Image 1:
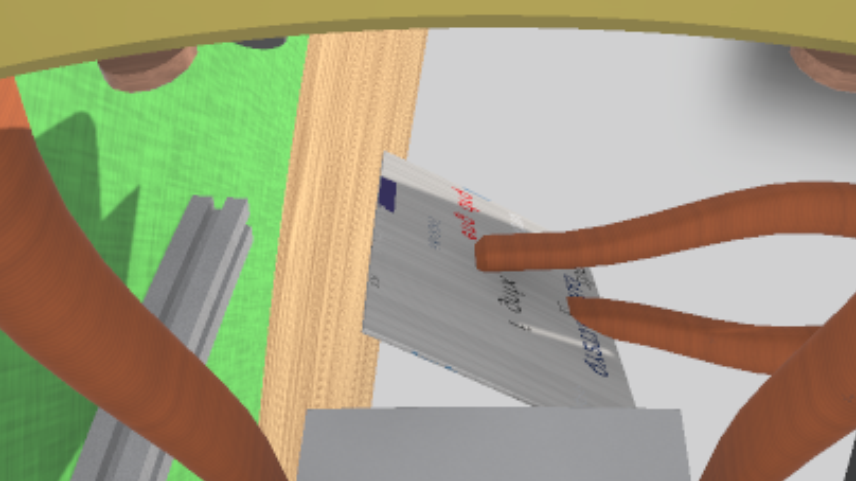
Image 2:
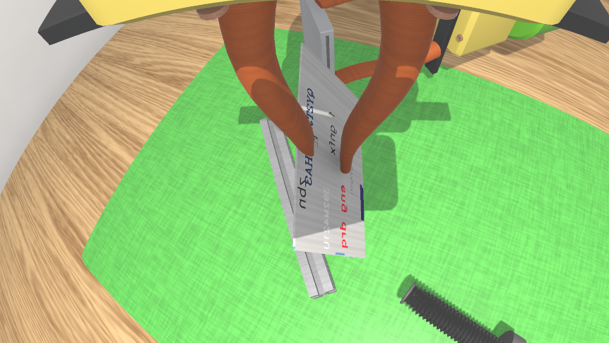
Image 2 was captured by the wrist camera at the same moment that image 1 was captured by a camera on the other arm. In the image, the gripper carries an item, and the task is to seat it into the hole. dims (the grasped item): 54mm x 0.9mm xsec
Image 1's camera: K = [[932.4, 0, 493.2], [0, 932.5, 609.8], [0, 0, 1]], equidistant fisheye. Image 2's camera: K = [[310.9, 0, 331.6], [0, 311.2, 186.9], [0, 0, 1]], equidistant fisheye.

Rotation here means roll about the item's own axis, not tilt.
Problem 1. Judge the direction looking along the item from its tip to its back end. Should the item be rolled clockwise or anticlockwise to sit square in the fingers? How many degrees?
anticlockwise, 31°
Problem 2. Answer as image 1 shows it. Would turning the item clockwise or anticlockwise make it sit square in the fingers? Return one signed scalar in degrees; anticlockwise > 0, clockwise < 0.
31
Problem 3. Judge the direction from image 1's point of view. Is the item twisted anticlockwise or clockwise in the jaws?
clockwise
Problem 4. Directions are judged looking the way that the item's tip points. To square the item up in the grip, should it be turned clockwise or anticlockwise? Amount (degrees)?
clockwise, 31°
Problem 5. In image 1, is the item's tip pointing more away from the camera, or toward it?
toward
